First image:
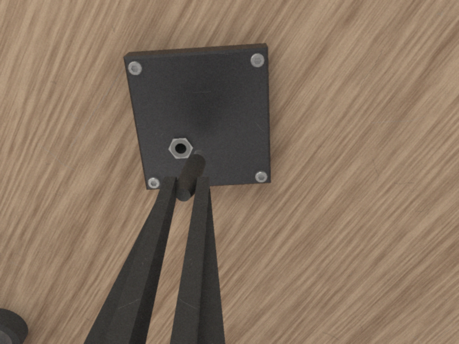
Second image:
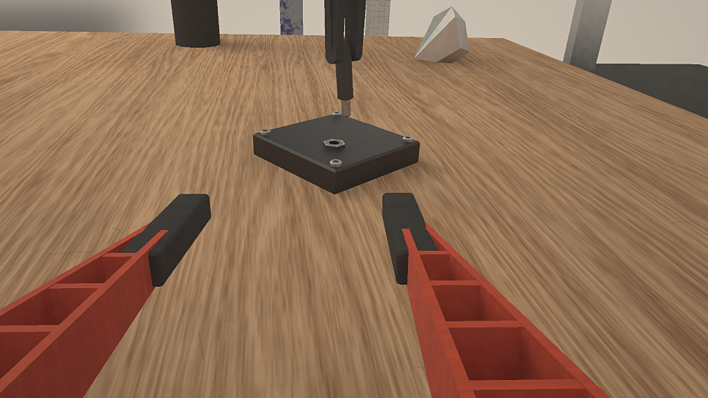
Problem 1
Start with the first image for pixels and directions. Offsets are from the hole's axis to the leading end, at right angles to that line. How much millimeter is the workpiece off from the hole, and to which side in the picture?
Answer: 10.2 mm to the right
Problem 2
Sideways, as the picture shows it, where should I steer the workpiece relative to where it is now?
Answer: Further left
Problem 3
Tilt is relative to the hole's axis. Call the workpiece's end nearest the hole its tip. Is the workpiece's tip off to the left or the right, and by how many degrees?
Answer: The right, 5°
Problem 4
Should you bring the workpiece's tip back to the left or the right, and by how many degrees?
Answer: The left, 5°
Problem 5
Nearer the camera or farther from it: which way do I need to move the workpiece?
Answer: Farther from it.
